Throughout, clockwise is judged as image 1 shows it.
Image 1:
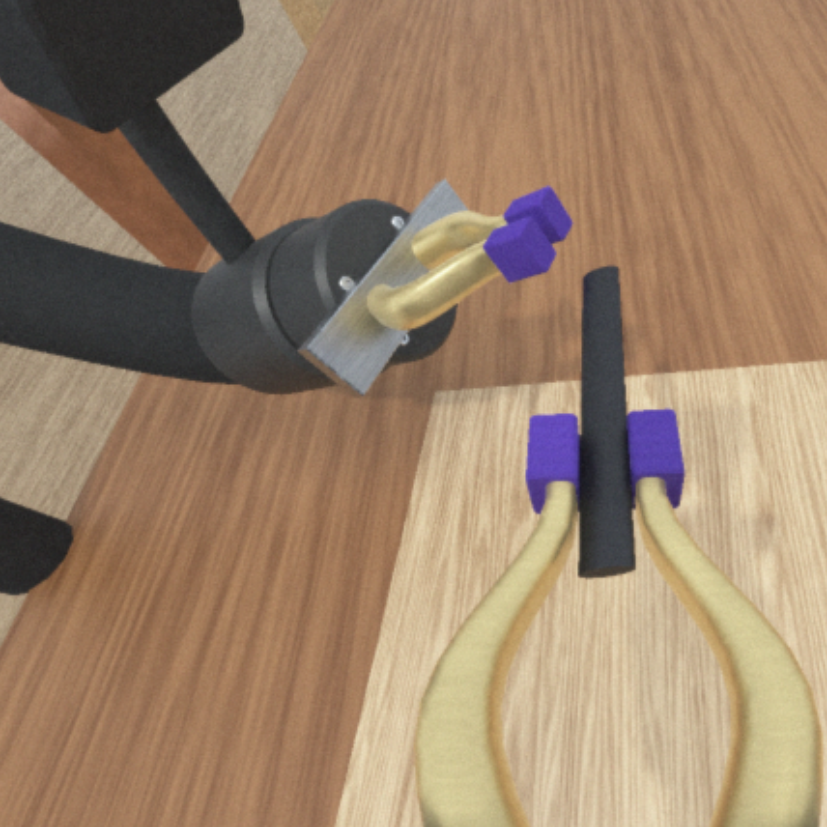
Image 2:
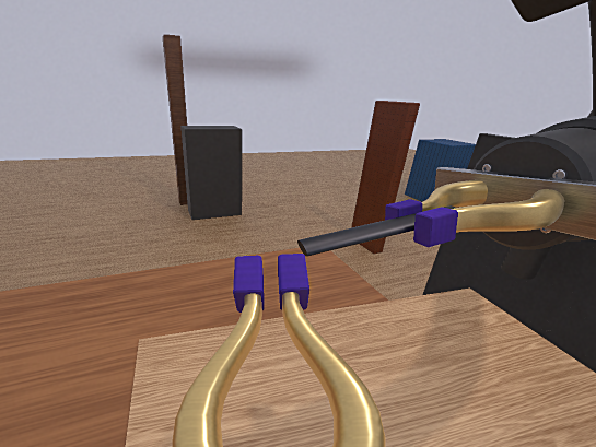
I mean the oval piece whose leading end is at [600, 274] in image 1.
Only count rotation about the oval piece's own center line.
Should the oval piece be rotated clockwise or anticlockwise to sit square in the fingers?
Clockwise
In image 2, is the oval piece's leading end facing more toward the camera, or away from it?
Toward
